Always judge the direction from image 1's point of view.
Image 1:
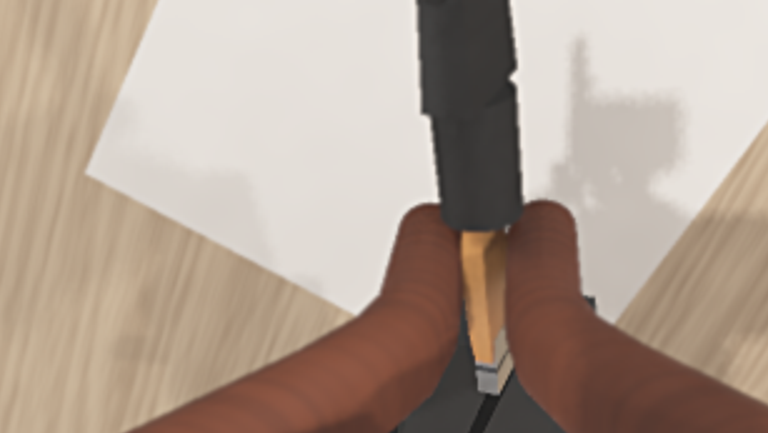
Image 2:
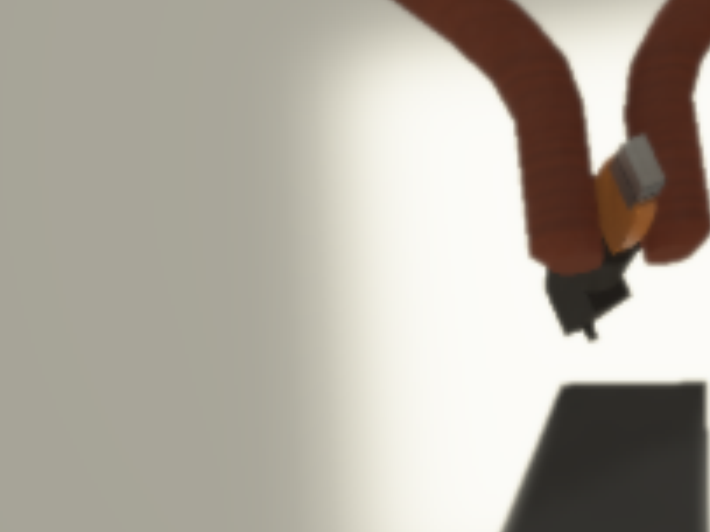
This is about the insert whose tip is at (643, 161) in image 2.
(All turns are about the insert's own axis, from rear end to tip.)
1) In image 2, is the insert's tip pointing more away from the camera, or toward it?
Toward

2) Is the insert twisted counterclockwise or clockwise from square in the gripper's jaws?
Clockwise

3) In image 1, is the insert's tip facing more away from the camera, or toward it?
Away
